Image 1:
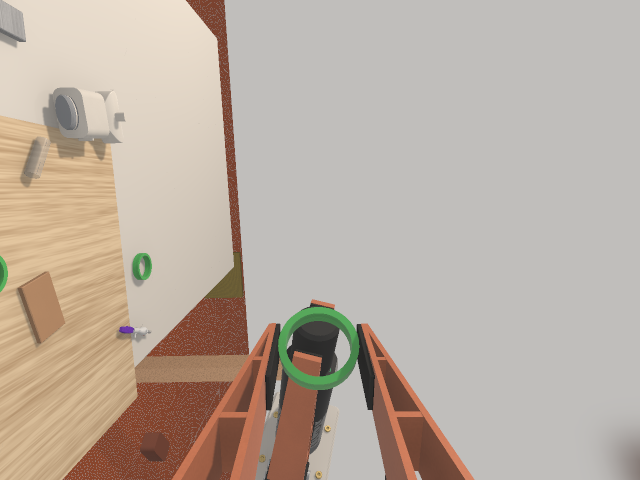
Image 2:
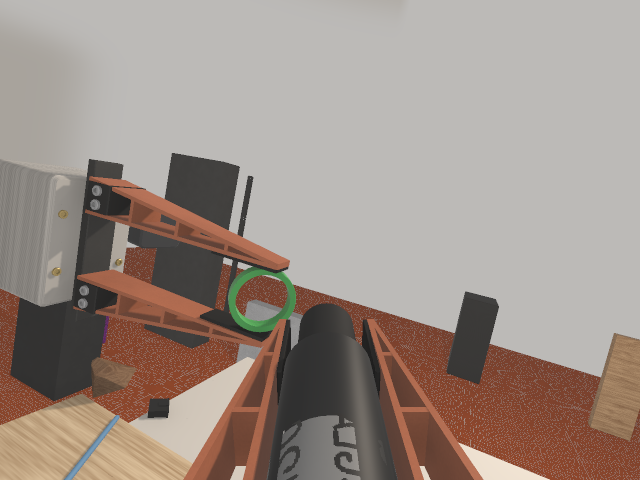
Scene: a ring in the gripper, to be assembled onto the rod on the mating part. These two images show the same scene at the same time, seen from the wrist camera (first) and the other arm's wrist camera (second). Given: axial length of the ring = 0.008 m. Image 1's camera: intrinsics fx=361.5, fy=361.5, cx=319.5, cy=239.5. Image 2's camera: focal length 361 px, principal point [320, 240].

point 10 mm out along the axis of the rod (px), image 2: [326, 316]
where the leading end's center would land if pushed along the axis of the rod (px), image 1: [314, 372]
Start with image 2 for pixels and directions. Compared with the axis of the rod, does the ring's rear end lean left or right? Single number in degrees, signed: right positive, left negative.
-16
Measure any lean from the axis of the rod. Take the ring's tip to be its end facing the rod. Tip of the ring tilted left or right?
Right
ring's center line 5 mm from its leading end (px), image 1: [318, 345]
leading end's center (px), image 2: [263, 301]
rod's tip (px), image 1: [317, 320]
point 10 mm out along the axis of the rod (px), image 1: [320, 307]
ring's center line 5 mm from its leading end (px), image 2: [262, 297]
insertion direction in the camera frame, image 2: [0.00, 0.25, -0.97]
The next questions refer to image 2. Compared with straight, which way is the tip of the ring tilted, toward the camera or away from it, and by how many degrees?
Toward the camera, 5°
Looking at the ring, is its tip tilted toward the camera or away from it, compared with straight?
toward
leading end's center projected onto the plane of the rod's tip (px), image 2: [258, 315]
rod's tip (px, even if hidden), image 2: [326, 325]
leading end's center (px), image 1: [318, 350]
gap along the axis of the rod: 16.4 mm
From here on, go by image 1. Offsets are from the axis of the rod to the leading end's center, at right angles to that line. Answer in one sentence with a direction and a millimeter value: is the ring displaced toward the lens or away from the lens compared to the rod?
It is displaced 32.4 mm toward the lens.
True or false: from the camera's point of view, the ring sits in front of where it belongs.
True
